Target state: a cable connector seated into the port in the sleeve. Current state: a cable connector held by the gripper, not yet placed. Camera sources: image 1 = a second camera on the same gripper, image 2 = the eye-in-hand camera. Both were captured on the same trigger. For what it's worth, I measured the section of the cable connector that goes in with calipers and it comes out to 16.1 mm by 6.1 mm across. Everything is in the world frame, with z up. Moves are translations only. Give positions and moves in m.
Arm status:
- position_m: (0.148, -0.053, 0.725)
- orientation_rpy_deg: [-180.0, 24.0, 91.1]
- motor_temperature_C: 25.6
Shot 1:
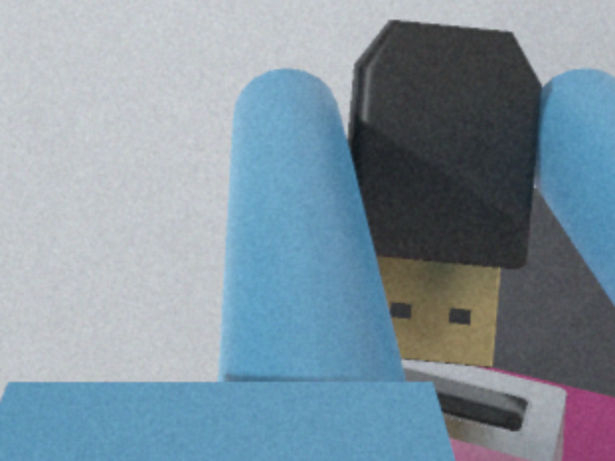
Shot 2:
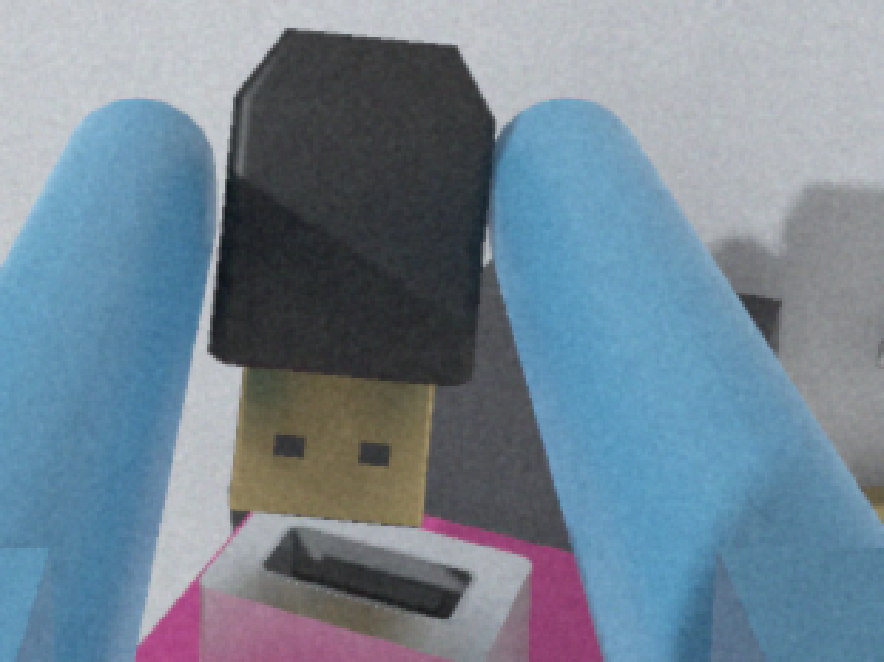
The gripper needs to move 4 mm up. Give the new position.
(0.148, -0.053, 0.729)
